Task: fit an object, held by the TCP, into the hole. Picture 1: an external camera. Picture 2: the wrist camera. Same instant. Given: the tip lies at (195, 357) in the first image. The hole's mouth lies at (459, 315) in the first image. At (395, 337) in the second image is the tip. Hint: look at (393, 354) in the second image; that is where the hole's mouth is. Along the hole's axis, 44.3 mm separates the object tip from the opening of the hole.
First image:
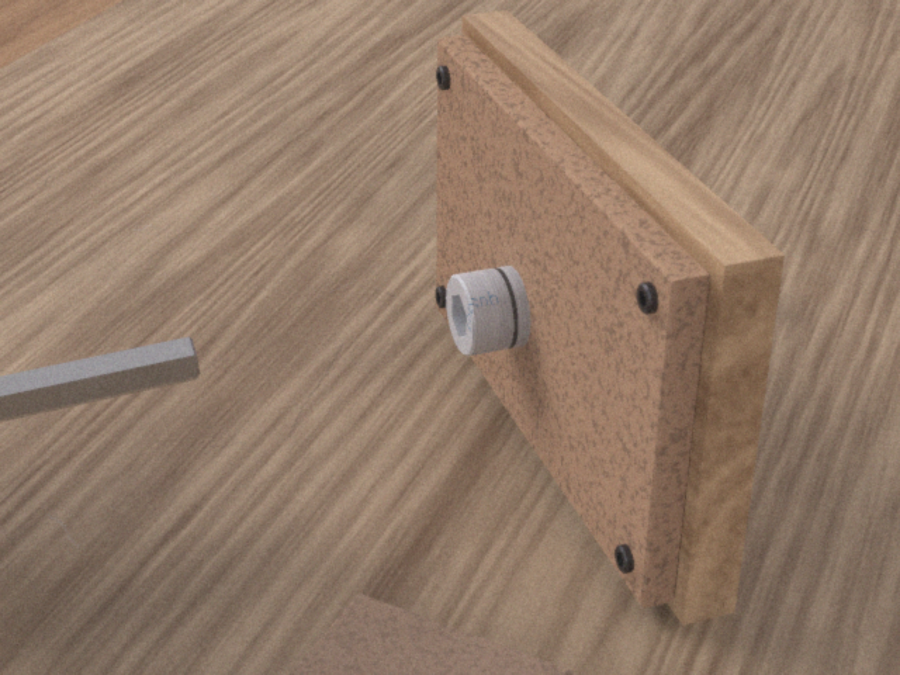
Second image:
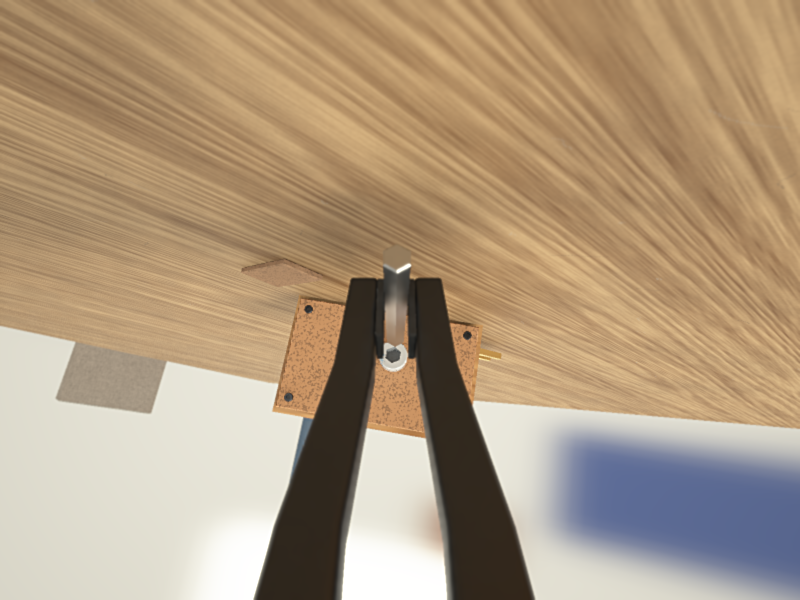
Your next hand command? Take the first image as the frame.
Tilt the object's back end 2° up in the image, pivoting on its tip. Roll it 10° clockwise, as seen from its back end. Move the object 0.7 mm down in the image and 1.2 mm towards the camera. Then slide it straight in.

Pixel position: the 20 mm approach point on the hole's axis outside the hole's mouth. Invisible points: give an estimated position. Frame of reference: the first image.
(344, 336)

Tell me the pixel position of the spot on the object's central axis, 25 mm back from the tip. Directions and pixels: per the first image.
(36, 391)

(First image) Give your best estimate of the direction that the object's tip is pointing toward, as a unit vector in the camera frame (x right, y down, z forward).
[0.94, -0.21, 0.27]

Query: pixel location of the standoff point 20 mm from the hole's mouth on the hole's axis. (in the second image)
(392, 347)

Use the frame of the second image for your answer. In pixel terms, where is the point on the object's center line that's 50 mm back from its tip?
(396, 297)

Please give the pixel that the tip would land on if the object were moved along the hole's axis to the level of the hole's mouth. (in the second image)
(395, 355)

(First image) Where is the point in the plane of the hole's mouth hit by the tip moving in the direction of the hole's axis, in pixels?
(456, 312)
